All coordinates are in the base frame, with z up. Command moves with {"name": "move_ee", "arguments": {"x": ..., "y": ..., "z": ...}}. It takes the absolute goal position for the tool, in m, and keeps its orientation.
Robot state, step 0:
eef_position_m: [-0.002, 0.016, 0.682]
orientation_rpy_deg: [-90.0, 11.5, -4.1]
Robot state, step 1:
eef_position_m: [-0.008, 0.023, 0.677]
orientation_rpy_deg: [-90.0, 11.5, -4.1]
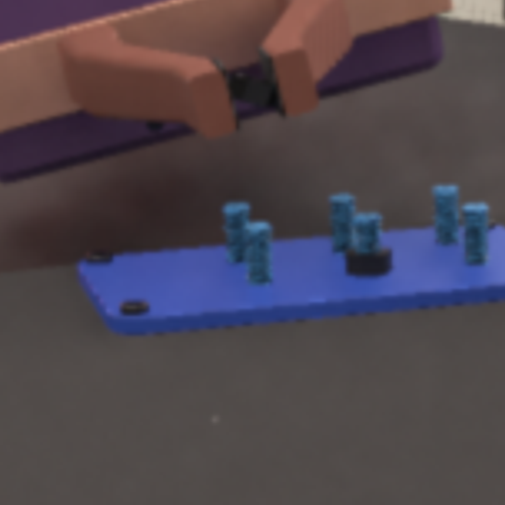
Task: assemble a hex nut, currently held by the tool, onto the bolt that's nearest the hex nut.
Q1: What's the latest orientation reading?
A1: [-90.0, 11.5, -4.1]
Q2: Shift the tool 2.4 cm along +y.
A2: {"name": "move_ee", "arguments": {"x": -0.008, "y": 0.047, "z": 0.677}}
